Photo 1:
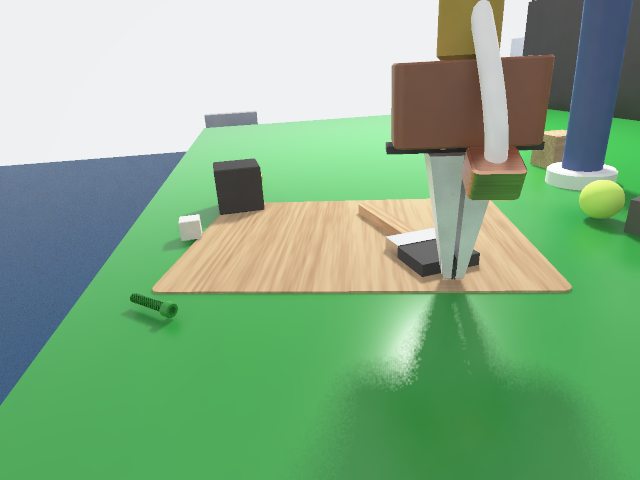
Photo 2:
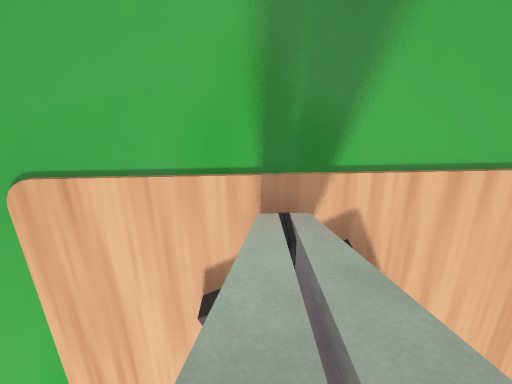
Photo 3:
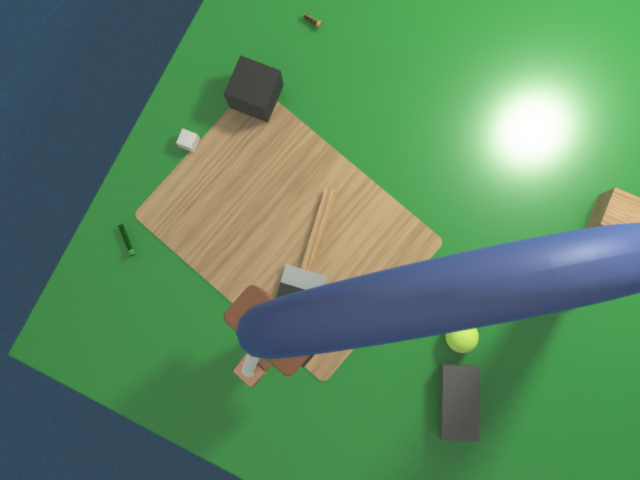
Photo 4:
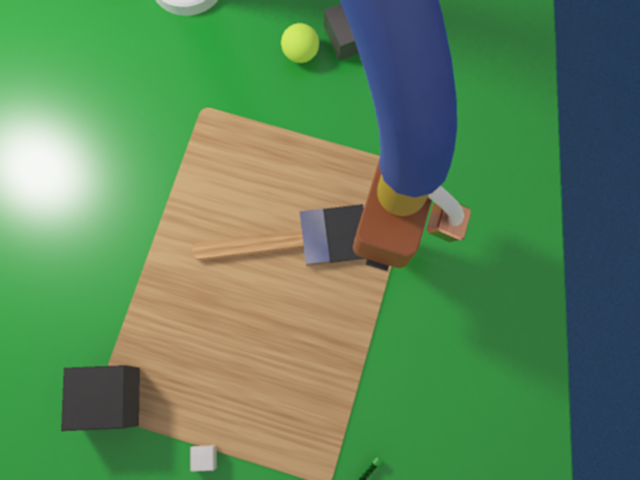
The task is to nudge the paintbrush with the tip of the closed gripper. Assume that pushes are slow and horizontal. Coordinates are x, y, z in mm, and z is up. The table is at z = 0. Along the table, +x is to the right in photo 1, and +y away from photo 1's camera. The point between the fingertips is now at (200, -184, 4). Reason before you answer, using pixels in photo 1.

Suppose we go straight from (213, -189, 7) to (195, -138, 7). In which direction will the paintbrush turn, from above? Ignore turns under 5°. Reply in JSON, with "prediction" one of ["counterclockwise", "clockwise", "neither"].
Center of mass: (411, 238)
Path: (468, 274) to (433, 251)
The line of the push goes through the center of mass.
That leaves almost no lever to turn it.
Answer: {"prediction": "neither"}
